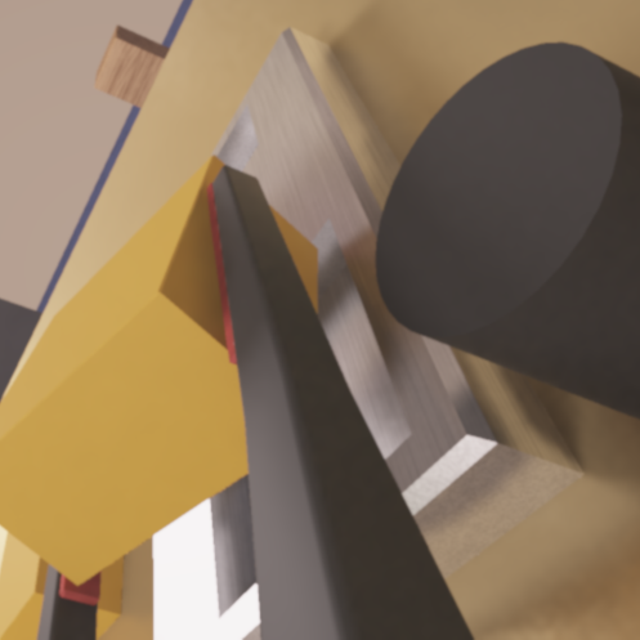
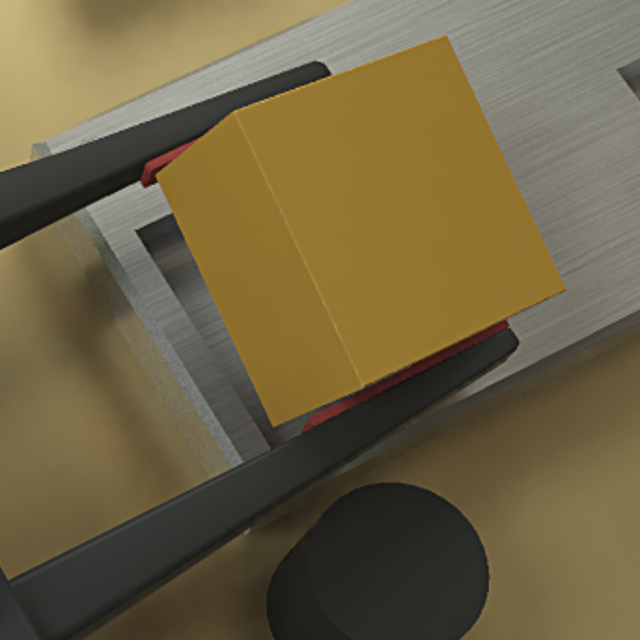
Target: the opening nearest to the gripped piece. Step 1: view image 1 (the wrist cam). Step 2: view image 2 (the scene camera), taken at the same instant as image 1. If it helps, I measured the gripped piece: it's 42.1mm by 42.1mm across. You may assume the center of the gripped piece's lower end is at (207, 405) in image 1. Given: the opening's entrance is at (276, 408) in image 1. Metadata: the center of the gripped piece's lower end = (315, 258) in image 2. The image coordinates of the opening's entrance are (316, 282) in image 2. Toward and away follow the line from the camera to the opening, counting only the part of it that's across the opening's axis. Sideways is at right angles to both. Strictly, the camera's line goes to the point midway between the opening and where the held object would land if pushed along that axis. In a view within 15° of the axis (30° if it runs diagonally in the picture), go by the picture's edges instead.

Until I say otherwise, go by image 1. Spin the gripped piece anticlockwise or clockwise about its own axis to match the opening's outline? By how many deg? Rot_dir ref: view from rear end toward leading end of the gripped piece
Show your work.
Across its leading end, its midline runs from (117, 474) to (318, 321)
Matched to the opening, that would run from (117, 473) to (318, 322)
So it's rolled about 0°
Answer: 0°
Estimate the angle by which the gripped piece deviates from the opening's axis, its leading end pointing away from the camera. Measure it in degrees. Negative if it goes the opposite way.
-1
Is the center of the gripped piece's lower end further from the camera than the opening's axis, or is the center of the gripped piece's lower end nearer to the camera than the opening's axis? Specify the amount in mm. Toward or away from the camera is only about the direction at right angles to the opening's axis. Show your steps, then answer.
Image 1: leading end at (207, 405), opening at (276, 408)
Image 2: leading end at (315, 258), opening at (316, 282)
Let g be the gap along the axis, d the offset away from image 1's camera, and s the offset downward in image 1
s ≈ 2.9 mm
In image 1 it looks 9.2 mm out along the axis: 0.89 g + 0.46 d - 0.01 s = 9.2
In image 2 it looks 3.1 mm out along the axis: 0.52 g + 0.84 d - 0.17 s = 3.1
Solving: g = 12.0 mm, d = -3.1 mm
Answer: Nearer, 3.1 mm
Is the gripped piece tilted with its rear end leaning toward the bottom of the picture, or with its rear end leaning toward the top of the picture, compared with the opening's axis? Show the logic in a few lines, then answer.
Leading end at (207, 405)
20 mm back along its center line: (101, 316)
If it were straight, that would be at (77, 362)
The difference has a component of 50.8 px toward the top of the picture
At about 7.29 px/mm, that's 50.8 / 7.29 = 7.0 mm
Its rear end leans asin(7.0 / 20) = 20° that way, so its leading end points toward the bottom of the picture
Answer: Up
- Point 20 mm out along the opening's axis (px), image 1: (157, 367)
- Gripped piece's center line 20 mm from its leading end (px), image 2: (398, 209)
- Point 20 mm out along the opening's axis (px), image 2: (353, 221)
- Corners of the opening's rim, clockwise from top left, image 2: (134, 230), (358, 125), (502, 335), (272, 451)
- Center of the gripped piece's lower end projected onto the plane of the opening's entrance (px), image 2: (294, 293)
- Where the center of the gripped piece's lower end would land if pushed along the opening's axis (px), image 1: (281, 430)
